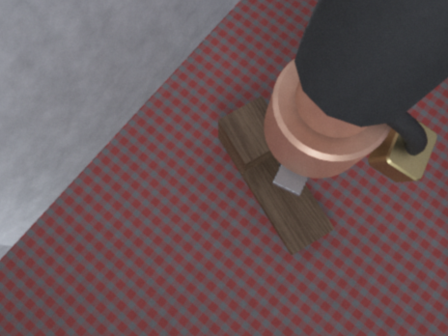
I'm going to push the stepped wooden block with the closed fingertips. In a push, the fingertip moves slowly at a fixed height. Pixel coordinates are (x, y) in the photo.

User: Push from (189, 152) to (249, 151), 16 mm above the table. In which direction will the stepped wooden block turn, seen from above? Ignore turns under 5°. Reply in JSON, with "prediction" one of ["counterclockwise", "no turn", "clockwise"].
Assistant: {"prediction": "clockwise"}
